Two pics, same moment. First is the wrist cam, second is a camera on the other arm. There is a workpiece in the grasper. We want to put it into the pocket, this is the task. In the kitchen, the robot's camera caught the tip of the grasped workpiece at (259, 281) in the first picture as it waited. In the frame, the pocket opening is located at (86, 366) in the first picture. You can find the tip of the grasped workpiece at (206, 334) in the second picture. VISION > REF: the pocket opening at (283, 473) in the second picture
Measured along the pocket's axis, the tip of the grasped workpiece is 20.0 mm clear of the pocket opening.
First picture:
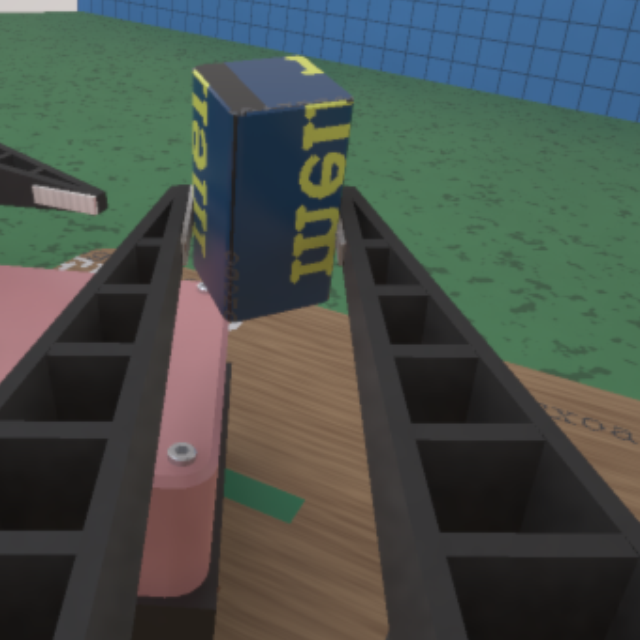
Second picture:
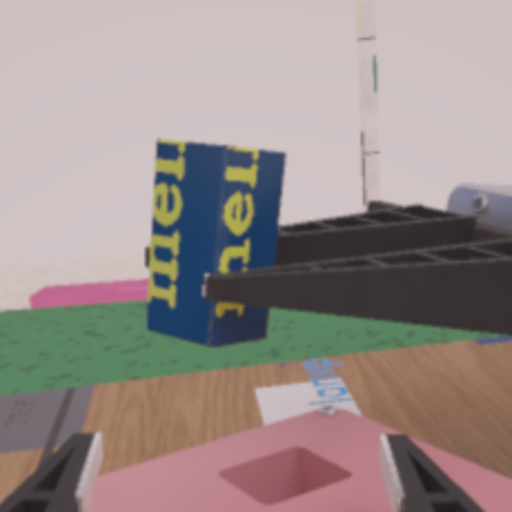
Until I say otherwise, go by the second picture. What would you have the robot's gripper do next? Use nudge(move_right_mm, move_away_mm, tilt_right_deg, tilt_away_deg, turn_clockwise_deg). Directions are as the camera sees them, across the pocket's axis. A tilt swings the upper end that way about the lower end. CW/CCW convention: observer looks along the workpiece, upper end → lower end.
nudge(11.6, -26.3, -12, -3, 23)
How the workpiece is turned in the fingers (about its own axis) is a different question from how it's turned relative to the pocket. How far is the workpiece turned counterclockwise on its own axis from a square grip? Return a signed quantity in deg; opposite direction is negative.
+23
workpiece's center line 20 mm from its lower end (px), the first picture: (265, 174)
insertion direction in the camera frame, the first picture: [-0.09, 0.92, 0.37]
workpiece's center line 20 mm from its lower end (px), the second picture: (215, 228)
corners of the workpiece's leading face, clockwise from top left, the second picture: (142, 329), (201, 321), (270, 338), (213, 348)
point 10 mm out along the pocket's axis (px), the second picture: (279, 422)
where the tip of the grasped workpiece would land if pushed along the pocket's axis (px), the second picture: (218, 428)
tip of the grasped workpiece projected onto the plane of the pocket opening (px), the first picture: (248, 384)
